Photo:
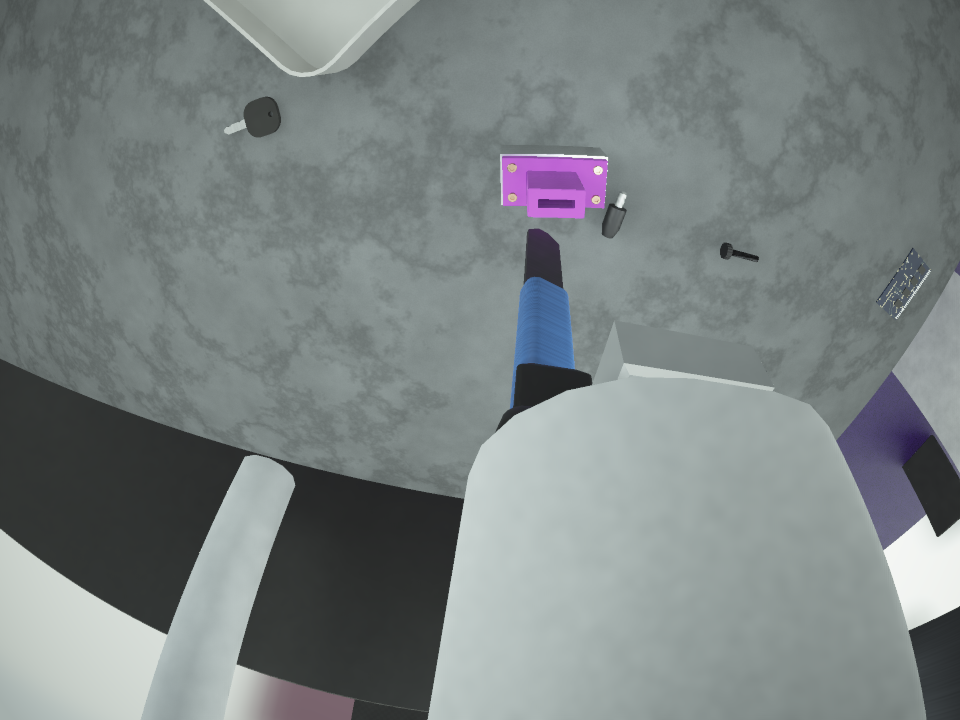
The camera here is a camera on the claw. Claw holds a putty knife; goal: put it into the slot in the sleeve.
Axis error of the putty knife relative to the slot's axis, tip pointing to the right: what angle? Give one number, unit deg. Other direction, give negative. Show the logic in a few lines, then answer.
Tip at (543, 231)
50 mm back along its center line: (544, 285)
If it were straight, that would be at (549, 285)
The difference has a component of 5.8 px to the left
At about 2.84 px/mm, that's 5.8 / 2.84 = 2.0 mm
Its tail end leans asin(2.0 / 50) = 2° that way, so its tip points to the right
=> 2
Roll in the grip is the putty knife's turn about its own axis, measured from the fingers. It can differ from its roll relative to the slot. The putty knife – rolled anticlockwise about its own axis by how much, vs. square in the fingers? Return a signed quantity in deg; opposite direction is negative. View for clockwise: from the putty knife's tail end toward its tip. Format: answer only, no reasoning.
-19
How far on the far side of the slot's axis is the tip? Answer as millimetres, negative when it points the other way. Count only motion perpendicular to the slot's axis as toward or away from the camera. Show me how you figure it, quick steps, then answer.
Tip at (543, 231), slot at (556, 203)
Gap along the axis ≈ 20.6 mm
Pushed straight in, it lands at (540, 216)
Its miss has a component of 9.5 px further from the camera
Scale that way ≈ 1.9 px/mm
Offset = 9.5 / 1.9 = 5.0 mm
=> 5.0
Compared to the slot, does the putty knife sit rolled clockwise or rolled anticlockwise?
clockwise
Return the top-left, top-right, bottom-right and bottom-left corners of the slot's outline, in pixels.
(538, 199), (575, 200), (574, 208), (538, 207)
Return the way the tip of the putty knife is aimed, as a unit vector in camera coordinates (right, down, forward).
[0.11, -0.63, 0.77]
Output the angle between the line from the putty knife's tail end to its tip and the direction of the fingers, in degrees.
0
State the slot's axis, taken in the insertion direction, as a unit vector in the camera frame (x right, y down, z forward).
[0.07, -0.63, 0.78]
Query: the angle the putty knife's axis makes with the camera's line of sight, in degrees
22
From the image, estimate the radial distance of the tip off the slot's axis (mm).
10.0
